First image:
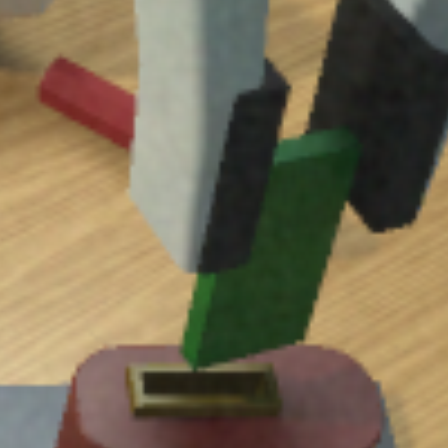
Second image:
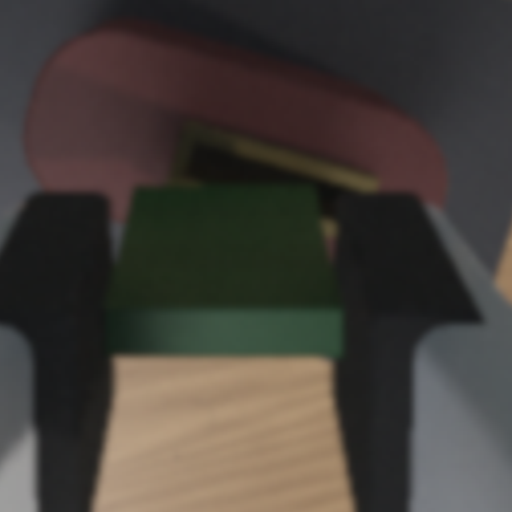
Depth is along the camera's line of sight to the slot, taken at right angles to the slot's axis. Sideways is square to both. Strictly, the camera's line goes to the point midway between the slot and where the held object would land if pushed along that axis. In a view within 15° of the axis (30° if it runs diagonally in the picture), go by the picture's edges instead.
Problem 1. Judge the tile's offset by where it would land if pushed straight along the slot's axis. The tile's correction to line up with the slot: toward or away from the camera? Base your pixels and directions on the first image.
Toward
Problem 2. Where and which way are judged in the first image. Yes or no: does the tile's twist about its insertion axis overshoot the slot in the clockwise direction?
No
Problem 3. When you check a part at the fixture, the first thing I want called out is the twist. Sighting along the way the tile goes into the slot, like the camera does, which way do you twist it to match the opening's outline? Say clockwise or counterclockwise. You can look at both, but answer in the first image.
clockwise
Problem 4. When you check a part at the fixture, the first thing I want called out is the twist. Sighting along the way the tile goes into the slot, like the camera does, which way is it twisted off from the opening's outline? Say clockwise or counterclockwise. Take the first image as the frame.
counterclockwise
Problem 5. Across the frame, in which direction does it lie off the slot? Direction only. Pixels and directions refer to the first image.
right
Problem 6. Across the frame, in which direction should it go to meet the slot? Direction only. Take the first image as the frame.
left
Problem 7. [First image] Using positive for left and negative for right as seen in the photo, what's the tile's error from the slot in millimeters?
-4.1 mm
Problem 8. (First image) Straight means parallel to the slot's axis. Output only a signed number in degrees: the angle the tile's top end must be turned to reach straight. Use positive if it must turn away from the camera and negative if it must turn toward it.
-5
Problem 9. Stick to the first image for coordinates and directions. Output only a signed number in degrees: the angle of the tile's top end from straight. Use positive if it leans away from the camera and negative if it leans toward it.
5
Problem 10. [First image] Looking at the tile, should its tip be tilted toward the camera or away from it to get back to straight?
away
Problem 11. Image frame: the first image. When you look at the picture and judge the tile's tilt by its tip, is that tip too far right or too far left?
The tip is too far right.
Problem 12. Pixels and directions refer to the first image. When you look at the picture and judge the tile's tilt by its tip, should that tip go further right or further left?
The tip should go further left.
